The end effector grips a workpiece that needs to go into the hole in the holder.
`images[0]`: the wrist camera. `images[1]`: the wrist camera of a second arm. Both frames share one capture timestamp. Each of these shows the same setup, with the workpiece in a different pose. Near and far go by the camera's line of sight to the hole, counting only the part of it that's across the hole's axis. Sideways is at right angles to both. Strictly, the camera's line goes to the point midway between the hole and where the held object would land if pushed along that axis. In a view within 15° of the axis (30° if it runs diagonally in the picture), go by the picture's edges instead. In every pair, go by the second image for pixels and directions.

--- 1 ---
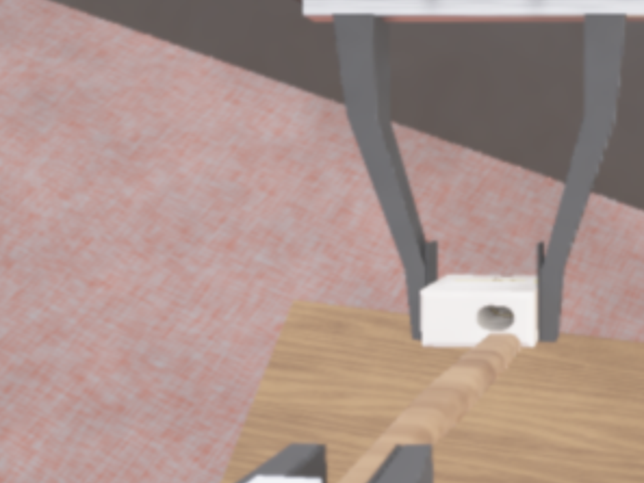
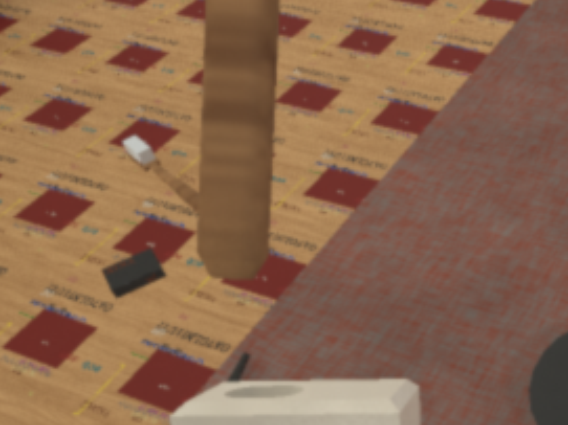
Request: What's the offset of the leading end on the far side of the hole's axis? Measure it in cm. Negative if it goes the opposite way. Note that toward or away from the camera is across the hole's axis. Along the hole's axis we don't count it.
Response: +0.5

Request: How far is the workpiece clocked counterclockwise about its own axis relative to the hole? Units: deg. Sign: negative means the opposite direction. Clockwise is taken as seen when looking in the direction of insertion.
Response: 0

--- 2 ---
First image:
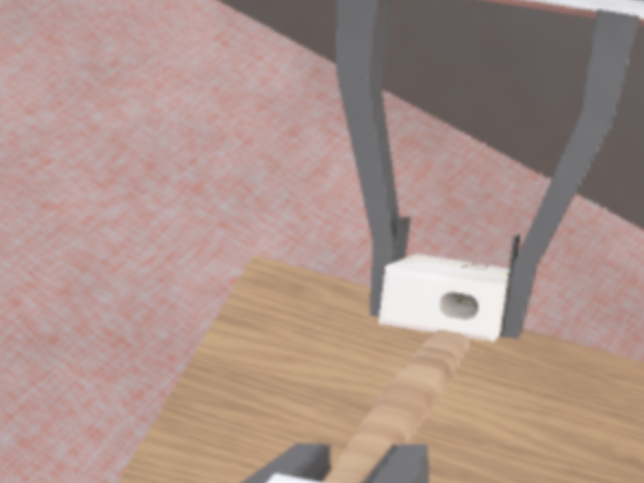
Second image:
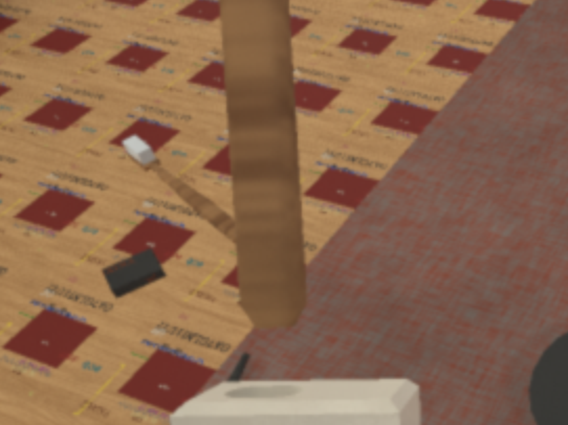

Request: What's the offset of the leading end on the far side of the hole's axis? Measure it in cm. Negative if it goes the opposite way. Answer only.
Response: +0.8

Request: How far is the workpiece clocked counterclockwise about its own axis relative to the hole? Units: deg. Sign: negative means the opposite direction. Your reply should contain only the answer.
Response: -3
